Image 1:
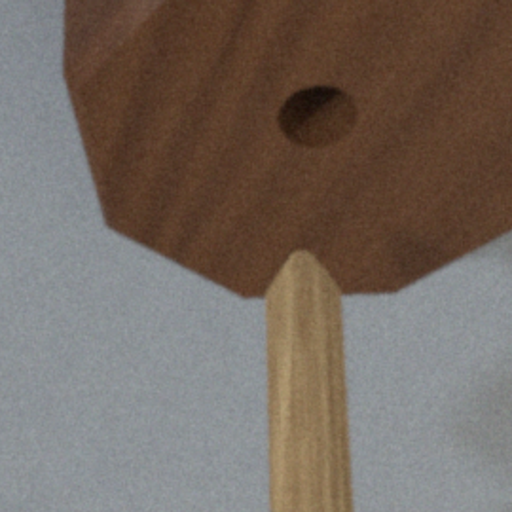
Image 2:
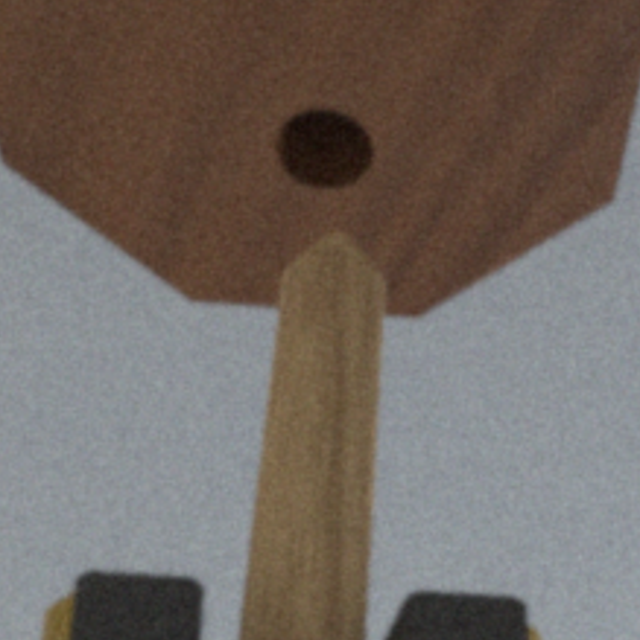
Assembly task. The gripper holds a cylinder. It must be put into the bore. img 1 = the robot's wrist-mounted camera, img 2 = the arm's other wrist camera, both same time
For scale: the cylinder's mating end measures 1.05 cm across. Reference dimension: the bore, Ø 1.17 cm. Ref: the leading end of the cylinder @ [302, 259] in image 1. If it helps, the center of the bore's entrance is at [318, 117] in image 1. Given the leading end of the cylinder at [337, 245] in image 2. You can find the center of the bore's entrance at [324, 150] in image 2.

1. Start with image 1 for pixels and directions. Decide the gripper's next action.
Tilt the cylinder's tail end 3° right, pivoting on its tip. Move the cylinder 4.3 mm right and 3.9 mm towards the camera. Then slide it straight in.
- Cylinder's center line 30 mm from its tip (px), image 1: [309, 455]
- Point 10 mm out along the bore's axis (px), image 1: [323, 173]
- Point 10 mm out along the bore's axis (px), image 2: [314, 206]
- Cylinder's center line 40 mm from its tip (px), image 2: [308, 563]
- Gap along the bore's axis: 20.9 mm
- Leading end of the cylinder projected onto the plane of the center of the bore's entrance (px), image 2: [356, 121]
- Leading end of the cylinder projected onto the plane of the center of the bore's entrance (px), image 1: [291, 141]
